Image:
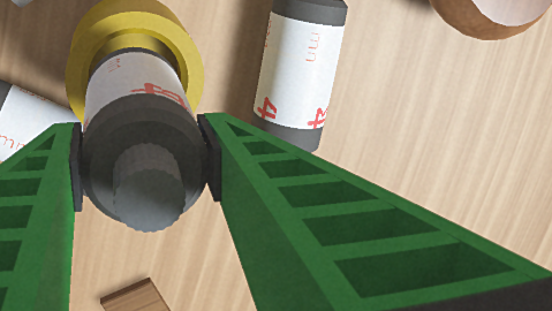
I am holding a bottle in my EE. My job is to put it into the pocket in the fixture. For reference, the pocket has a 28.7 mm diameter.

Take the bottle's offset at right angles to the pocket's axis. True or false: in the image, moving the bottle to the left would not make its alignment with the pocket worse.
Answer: False
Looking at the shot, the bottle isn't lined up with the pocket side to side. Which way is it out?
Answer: Left
